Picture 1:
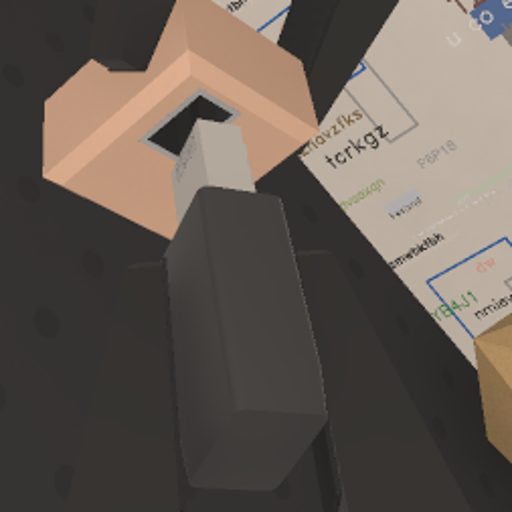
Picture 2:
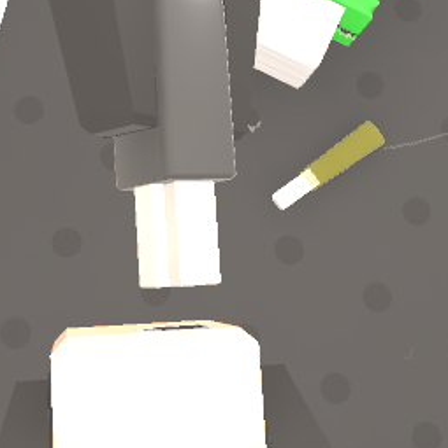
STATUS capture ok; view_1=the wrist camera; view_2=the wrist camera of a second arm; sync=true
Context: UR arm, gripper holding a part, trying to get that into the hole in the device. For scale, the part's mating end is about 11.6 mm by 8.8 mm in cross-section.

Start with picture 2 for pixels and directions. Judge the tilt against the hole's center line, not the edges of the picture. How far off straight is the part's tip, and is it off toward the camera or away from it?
2°, away from the camera
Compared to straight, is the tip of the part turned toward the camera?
No
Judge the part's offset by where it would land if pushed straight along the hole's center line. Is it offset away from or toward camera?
Toward
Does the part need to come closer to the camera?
No.
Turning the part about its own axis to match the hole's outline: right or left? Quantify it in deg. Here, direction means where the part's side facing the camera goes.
Left, 23°
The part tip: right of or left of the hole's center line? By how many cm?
Right, 0.03 cm
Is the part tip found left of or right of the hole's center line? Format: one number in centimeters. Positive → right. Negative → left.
0.03
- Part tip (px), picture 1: (204, 148)
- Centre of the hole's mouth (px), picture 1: (189, 126)
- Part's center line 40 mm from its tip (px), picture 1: (248, 400)
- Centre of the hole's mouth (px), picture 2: (181, 327)
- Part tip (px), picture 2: (180, 285)
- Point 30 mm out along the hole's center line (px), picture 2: (169, 130)
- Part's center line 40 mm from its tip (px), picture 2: (164, 23)
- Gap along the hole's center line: 0.63 cm
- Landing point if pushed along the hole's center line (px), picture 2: (183, 328)
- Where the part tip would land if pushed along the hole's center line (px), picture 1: (200, 118)
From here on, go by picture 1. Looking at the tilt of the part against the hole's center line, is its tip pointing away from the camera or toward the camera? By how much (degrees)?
Away, 1°
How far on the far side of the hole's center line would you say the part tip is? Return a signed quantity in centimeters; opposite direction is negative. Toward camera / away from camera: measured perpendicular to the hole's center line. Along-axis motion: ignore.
-0.16
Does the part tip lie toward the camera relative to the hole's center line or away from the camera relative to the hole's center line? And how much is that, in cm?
Toward, 0.16 cm
